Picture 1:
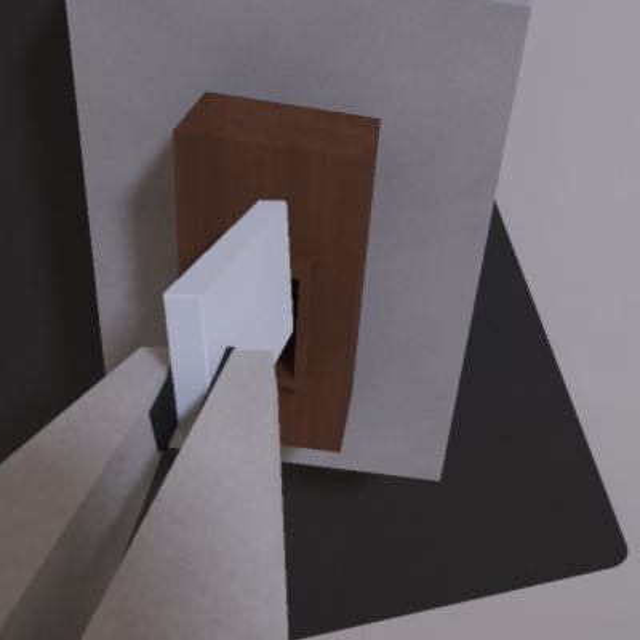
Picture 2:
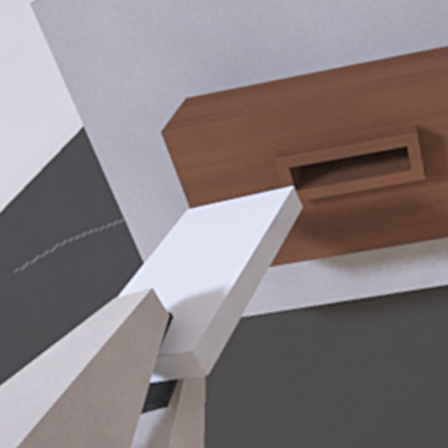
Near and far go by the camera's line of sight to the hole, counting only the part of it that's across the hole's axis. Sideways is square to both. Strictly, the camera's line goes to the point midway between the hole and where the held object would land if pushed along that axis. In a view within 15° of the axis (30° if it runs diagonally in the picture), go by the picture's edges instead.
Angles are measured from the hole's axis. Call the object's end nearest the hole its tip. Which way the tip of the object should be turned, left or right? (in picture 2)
It should be turned to the left.

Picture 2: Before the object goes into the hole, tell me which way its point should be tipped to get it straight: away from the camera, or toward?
Away

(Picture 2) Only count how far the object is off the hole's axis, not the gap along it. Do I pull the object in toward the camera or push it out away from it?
Pull it in toward the camera, 9.6 mm.

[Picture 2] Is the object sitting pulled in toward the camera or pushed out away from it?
Pushed out away from the camera, 9.6 mm.

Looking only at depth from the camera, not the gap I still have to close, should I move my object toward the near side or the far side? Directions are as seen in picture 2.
Toward the near side.

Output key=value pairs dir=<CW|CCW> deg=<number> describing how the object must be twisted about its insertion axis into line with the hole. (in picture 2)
dir=CW deg=7.3

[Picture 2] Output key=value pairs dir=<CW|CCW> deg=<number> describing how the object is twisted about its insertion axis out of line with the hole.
dir=CCW deg=7.3

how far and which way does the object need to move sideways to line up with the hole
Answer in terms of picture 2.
18.4 mm right

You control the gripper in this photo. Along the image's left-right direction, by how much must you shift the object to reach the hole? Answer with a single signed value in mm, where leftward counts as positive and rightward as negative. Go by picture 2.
-18.4 mm
